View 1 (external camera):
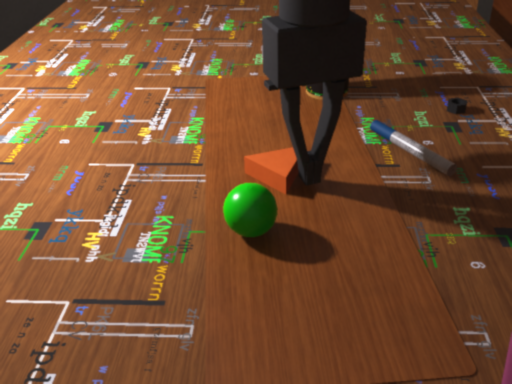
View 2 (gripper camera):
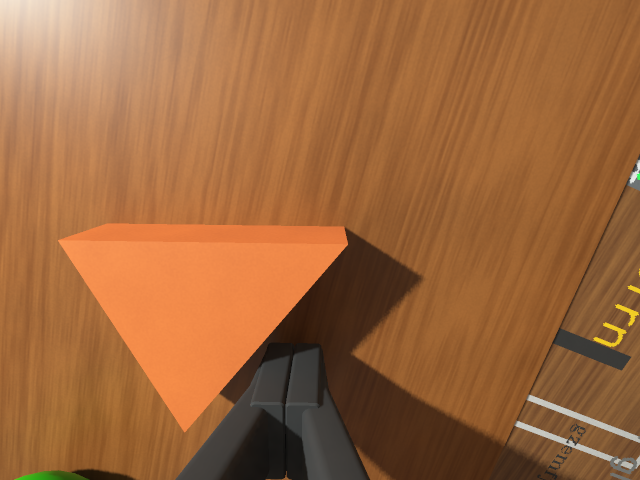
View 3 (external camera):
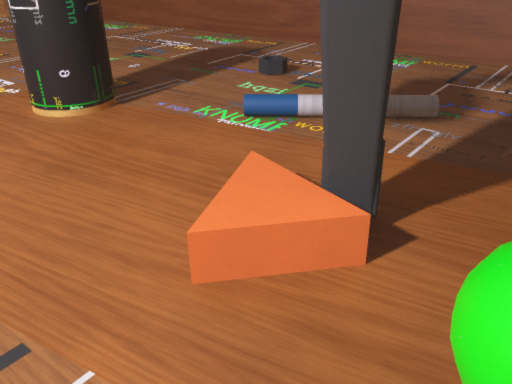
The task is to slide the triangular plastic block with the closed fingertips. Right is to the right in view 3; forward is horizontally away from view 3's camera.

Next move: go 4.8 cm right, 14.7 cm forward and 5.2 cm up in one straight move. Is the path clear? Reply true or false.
true
